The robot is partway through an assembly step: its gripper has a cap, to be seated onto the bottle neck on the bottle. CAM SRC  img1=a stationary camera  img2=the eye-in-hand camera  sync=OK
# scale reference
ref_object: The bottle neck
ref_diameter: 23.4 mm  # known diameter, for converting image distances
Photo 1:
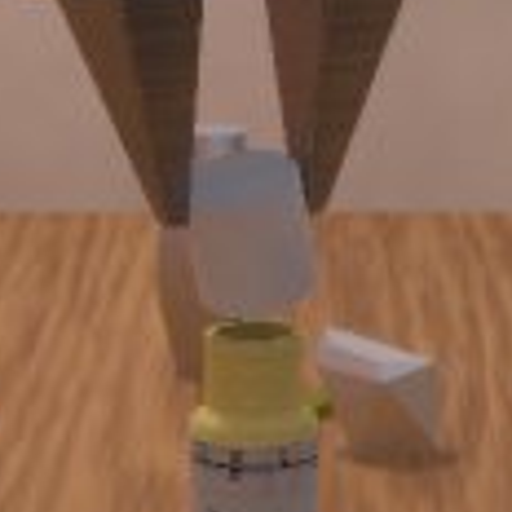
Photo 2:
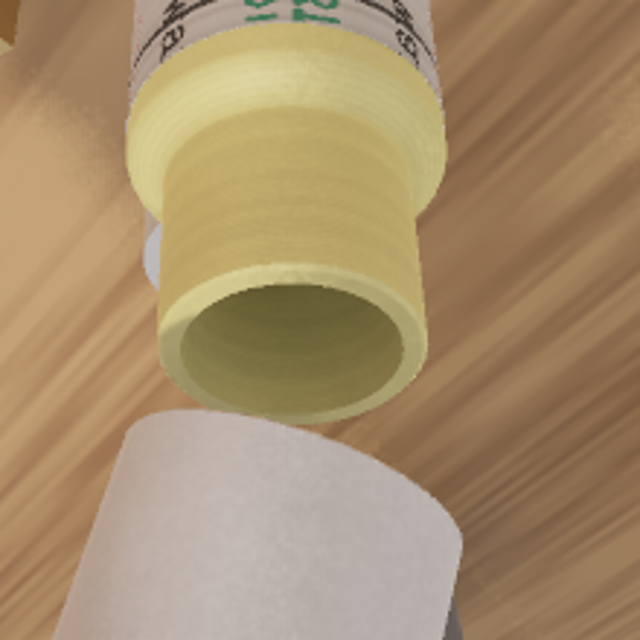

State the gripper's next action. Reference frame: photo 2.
Tilt the cap's back end 17.5° right and 9.7° closer to the camera, pivoting on its leading end. Shift the cap 3.3 mm closer to the camera. Then slide it straight on.

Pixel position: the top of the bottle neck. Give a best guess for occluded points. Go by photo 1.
(254, 331)

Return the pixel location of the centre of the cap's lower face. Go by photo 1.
(259, 287)

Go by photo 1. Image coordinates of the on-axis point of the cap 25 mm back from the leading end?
(240, 194)

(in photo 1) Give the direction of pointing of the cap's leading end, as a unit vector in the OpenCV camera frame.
[0.20, 0.79, 0.58]

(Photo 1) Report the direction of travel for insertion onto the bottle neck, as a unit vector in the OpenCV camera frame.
[0.02, 0.95, 0.33]

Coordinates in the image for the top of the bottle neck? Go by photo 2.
(291, 352)

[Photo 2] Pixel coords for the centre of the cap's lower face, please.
(290, 493)

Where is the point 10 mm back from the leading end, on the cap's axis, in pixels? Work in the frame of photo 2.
(255, 613)

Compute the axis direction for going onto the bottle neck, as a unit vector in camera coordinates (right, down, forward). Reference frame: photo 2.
[0.03, -0.65, 0.76]

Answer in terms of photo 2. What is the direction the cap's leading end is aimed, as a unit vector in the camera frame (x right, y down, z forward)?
[0.32, -0.75, 0.59]

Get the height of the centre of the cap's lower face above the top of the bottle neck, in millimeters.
11.4 mm

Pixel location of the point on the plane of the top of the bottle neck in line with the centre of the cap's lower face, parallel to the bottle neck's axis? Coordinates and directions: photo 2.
(286, 374)

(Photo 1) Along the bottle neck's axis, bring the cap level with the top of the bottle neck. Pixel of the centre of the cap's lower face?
(259, 333)

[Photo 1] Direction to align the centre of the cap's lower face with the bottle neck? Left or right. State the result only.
Left

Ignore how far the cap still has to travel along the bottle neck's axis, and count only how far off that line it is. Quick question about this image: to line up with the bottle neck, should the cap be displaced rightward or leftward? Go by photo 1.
It should be displaced leftward.
